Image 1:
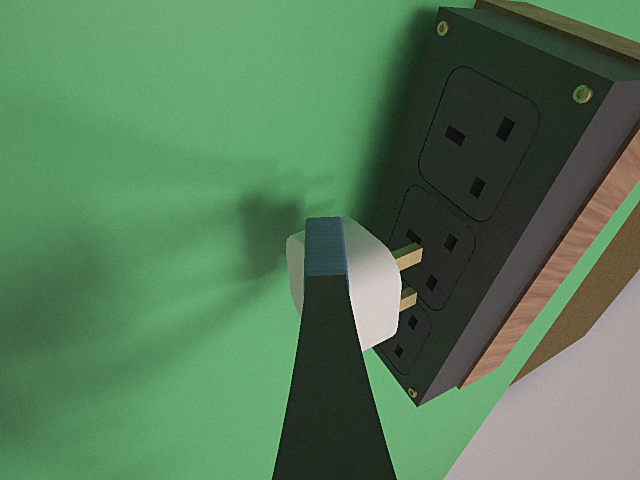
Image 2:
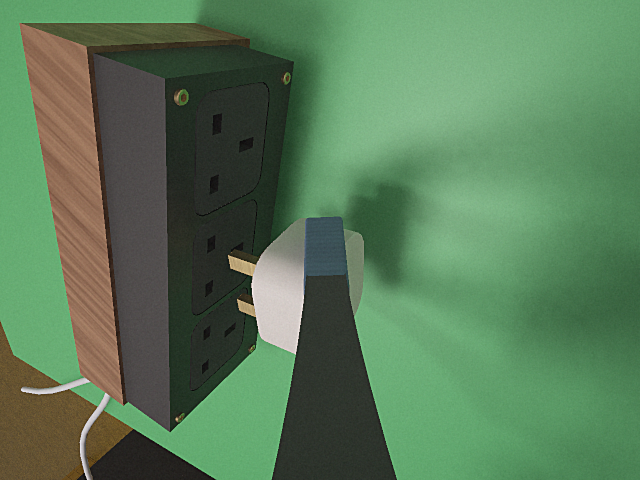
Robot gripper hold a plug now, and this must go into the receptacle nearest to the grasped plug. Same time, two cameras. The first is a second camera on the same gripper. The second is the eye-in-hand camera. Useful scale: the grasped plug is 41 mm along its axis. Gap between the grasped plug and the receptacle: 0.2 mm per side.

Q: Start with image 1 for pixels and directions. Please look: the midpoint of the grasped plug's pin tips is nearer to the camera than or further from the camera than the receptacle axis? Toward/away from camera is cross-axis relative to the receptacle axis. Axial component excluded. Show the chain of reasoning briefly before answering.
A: Image 1: leading end at [400, 261], receptacle at [425, 248]
Image 2: leading end at [250, 266], receptacle at [225, 257]
Let g be the gap along the axis, d the offset away from image 1's camera, and s the offset downward in image 1
s ≈ 1.8 mm
In image 1 it looks 10.6 mm out along the axis: 0.74 g + 0.67 d = 10.6
In image 2 it looks -1.1 mm across the axis (down is positive): -1.0 d + 0.08 s = -1.1
Solving: g = 13.2 mm, d = 1.2 mm
So: Further

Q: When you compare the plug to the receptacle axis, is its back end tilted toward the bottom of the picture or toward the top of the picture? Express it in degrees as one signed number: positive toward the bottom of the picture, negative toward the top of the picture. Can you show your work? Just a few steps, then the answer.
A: Leading end at [400, 261]
20 mm back along its center line: [359, 279]
If it were straight, that would be at [360, 273]
The difference has a component of 4.8 px toward the bottom of the picture
At about 2.64 px/mm, that's 4.8 / 2.64 = 1.8 mm
Its back end leans asin(1.8 / 20) = 5° that way, so its leading end points toward the top of the picture
So: 5

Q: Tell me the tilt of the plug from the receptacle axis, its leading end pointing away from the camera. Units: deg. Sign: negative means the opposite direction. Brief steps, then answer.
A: Leading end at [400, 261]
20 mm back along its center line: [359, 279]
If it were straight, that would be at [360, 273]
The difference has a component of 3.4 px further from the camera
At about 1.44 px/mm, that's 3.4 / 1.44 = 2.4 mm
Its back end leans asin(2.4 / 20) = 7° that way, so its leading end points nearer to the camera
So: -7

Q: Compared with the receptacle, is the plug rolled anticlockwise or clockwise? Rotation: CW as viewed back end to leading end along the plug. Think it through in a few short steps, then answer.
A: Across its leading end, its midline runs from [383, 246] to [419, 276]
Matched to the receptacle, that would run from [383, 243] to [419, 280]
So it's rolled about 9° anticlockwise
So: Anticlockwise
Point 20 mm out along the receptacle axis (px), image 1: [388, 260]
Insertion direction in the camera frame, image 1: [0.84, -0.21, 0.49]
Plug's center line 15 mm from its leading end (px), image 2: [281, 277]
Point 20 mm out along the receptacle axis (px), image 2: [264, 277]
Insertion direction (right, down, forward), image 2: [-0.86, -0.39, 0.34]
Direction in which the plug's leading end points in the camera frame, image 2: [-0.87, -0.26, 0.41]
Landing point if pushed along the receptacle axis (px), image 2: [224, 253]
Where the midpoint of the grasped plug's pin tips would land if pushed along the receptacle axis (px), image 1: [424, 253]

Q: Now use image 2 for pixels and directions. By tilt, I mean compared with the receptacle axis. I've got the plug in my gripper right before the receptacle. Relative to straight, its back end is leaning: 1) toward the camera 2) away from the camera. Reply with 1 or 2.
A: 1

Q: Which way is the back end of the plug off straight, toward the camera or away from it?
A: Toward the camera, by 6°.
